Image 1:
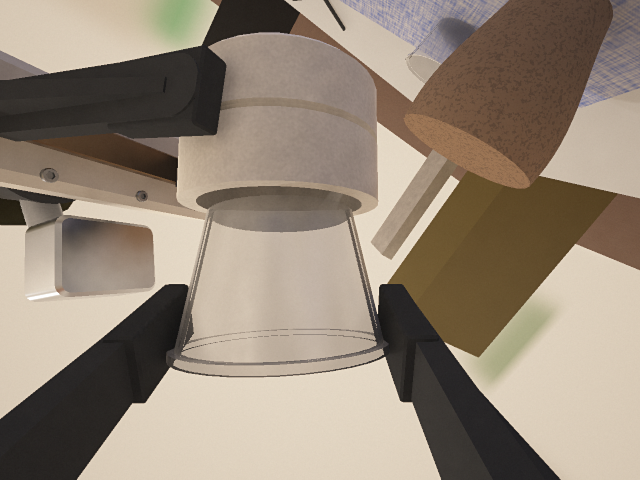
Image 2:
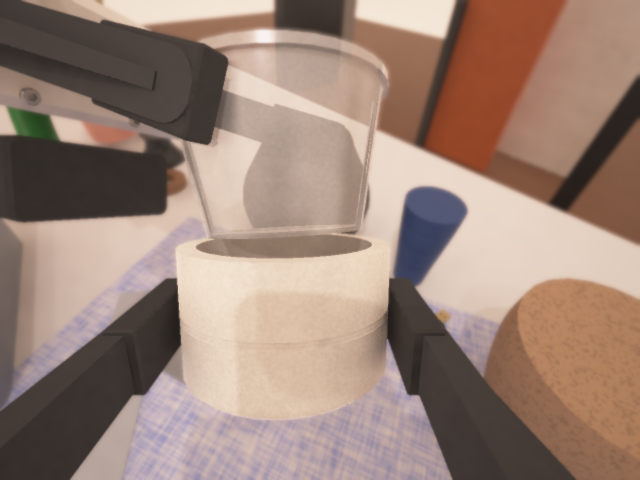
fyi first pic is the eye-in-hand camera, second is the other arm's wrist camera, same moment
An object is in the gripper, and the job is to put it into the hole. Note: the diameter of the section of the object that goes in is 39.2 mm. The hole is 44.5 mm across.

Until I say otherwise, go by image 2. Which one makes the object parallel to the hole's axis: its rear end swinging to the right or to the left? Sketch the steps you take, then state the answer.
Leading end at [286, 232]
30 mm back along its center line: [279, 114]
If it were straight, that would be at [284, 112]
The difference has a component of 5.4 px to the left
At about 4.0 px/mm, that's 5.4 / 4.0 = 1.4 mm
Its rear end leans asin(1.4 / 30) = 3° that way, so its leading end points to the right
Final answer: Right

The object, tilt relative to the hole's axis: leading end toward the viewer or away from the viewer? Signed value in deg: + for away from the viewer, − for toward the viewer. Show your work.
Leading end at [286, 232]
30 mm back along its center line: [279, 114]
If it were straight, that would be at [284, 112]
The difference has a component of 1.9 px away from the viewer
At about 1.04 px/mm, that's 1.9 / 1.04 = 1.8 mm
Its rear end leans asin(1.8 / 30) = 3° that way, so its leading end points toward the viewer
Final answer: -3

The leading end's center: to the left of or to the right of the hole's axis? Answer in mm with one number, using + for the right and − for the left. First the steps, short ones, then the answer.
Leading end at [286, 232], hole at [286, 242]
Gap along the axis ≈ 2.7 mm
Pushed straight in, it lands at [286, 242]
Its miss has a component of 0.2 px to the right
Scale that way ≈ 3.83 px/mm
Offset = 0.2 / 3.83 = 0.1 mm
Final answer: 0.1

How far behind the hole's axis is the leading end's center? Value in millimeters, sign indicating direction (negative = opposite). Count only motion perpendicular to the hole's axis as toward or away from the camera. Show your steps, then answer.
Image 2: leading end at [286, 232], hole at [286, 242]
Image 1: leading end at [281, 216], hole at [281, 206]
Let g be the gap along the axis, d the offset away from image 2's camera, and s the offset to the right in image 2
s ≈ 0.1 mm
In image 2 it looks 2.6 mm out along the axis: 0.99 g + 0.14 d = 2.6
In image 1 it looks 0.1 mm across the axis (right is positive): 0.79 d + 0.61 s = 0.1
Solving: g = 2.6 mm, d = 0.0 mm
Final answer: 0.0
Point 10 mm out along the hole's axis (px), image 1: [281, 242]
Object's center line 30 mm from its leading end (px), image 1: [282, 327]
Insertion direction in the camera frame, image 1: [0.00, -1.00, 0.09]
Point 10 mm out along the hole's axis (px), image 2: [285, 204]
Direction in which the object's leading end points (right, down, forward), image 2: [0.05, 1.00, 0.08]
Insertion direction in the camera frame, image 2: [0.00, 0.99, 0.13]
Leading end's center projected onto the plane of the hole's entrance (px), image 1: [281, 206]

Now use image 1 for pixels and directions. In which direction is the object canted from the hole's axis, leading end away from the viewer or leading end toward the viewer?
Away

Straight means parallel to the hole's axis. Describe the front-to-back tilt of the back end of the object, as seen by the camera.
Leaning toward the camera
